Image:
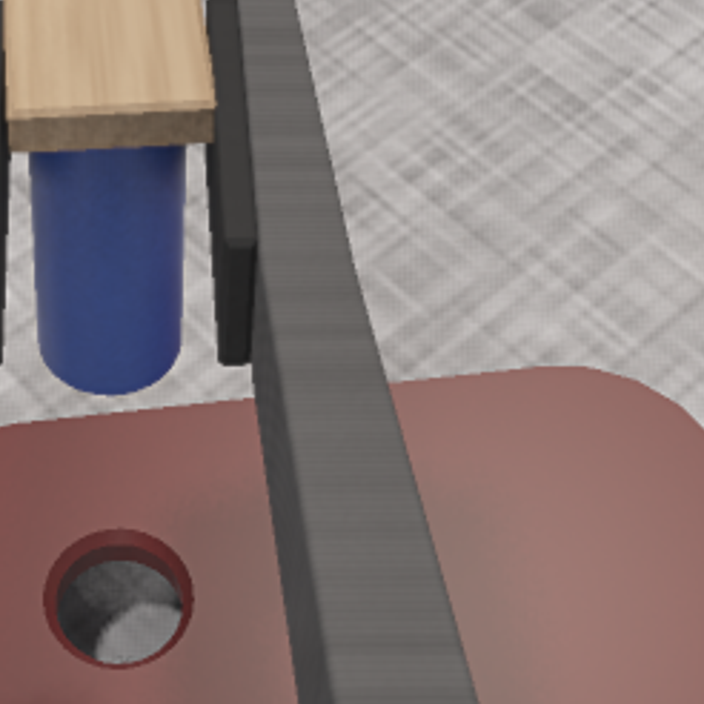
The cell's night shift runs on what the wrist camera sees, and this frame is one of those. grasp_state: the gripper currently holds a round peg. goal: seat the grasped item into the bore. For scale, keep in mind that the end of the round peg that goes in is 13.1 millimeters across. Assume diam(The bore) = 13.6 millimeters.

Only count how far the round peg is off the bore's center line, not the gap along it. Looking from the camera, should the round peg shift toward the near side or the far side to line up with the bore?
Near side
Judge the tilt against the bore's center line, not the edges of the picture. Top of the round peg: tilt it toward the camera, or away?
Toward
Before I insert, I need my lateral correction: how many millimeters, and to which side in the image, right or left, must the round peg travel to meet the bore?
1.1 mm, left
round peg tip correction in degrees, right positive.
2
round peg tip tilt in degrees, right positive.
-2
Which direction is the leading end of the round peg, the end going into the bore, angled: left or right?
left
